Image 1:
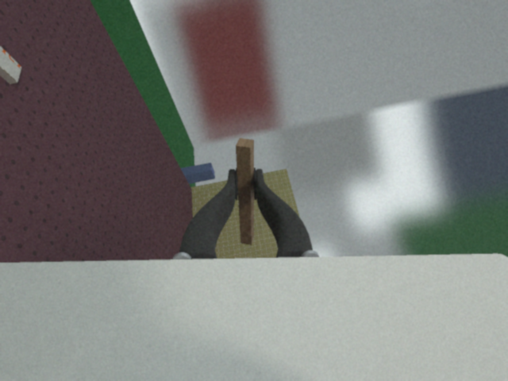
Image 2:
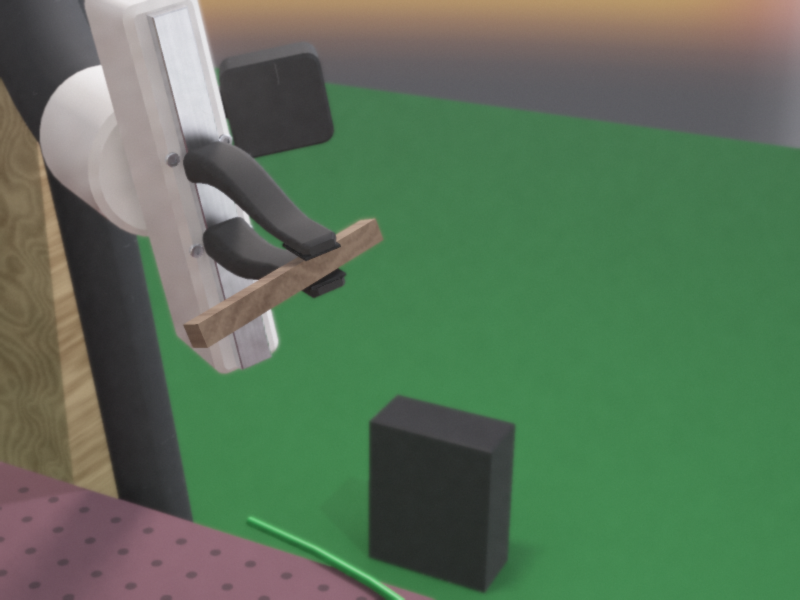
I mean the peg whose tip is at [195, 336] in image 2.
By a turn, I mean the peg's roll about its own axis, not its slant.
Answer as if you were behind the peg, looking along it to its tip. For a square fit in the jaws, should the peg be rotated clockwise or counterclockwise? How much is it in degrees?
Counterclockwise, 15°
